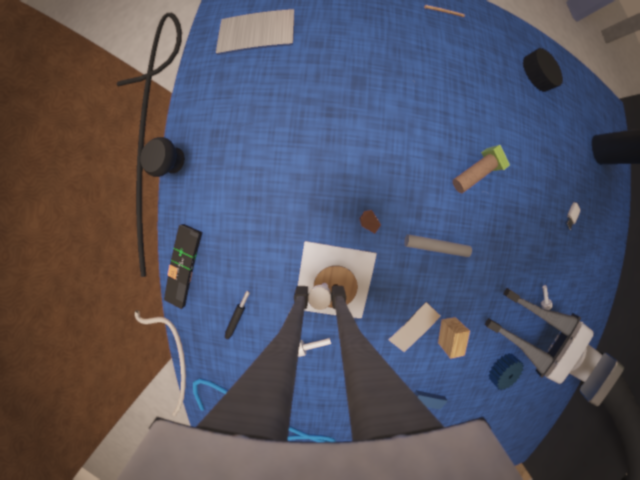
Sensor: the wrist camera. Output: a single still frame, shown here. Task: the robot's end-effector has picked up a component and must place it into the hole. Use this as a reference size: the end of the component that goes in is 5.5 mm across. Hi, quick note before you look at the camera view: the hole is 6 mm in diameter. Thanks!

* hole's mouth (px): x=335, y=287
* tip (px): x=324, y=286
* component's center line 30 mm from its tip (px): x=319, y=297
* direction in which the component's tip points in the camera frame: [0.12, -0.06, 0.99]
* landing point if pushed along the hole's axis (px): x=324, y=281
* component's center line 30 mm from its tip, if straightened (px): x=325, y=301
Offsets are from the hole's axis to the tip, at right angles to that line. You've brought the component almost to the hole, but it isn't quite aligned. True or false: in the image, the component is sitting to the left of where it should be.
True
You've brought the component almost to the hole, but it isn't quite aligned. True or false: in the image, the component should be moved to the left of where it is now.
False
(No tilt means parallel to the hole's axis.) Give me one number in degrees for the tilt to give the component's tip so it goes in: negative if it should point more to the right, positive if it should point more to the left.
+6.3°
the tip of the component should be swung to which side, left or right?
left
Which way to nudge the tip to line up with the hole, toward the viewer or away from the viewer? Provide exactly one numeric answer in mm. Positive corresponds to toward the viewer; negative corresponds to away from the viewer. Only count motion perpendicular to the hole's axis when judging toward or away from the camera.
-6
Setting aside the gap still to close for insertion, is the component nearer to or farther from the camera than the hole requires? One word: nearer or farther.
nearer
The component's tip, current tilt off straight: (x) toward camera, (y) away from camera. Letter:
y
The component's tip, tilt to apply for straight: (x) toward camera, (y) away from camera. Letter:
x
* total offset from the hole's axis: 11 mm
